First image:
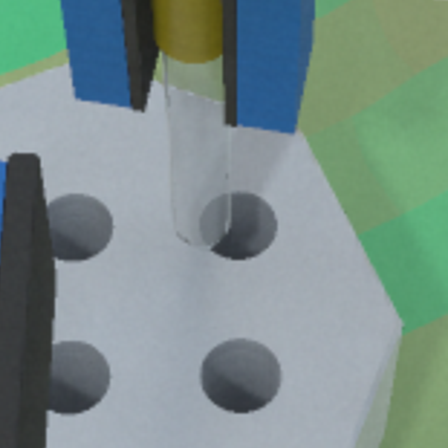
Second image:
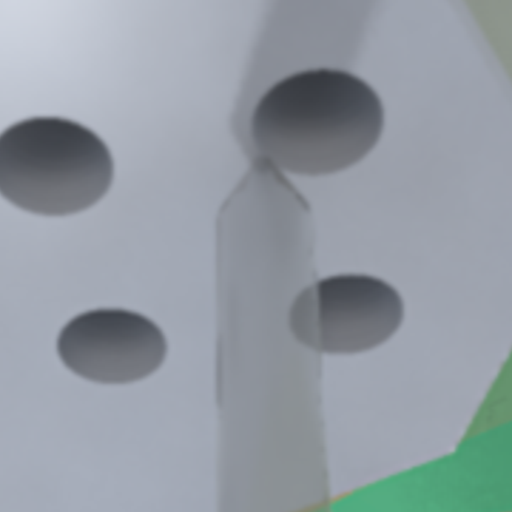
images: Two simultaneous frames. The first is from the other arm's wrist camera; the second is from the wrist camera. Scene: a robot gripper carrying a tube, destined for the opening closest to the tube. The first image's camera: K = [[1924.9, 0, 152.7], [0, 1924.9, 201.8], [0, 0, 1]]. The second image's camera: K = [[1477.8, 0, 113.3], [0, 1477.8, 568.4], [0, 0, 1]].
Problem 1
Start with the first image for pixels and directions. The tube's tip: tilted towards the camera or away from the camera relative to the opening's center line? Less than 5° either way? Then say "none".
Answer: none
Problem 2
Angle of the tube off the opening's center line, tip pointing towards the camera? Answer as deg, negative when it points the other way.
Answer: 1
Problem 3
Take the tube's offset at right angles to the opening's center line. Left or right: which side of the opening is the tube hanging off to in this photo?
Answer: left
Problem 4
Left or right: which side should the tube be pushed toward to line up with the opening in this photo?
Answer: right
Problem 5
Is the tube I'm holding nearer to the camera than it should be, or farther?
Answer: It's nearer than it should be.
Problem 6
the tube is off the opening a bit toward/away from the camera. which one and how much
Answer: toward, 3.5 mm
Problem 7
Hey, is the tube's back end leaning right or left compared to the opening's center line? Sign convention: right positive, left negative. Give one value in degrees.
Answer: 0
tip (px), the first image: (202, 246)
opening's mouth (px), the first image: (238, 225)
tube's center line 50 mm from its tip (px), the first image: (195, 53)
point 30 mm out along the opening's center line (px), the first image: (238, 120)
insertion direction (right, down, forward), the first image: [0.04, 0.49, 0.87]
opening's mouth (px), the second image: (317, 124)
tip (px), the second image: (262, 166)
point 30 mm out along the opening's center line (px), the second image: (334, 378)
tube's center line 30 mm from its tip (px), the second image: (270, 412)
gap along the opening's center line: 0.2 mm
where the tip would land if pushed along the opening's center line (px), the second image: (262, 164)
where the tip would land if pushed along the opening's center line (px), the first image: (202, 246)
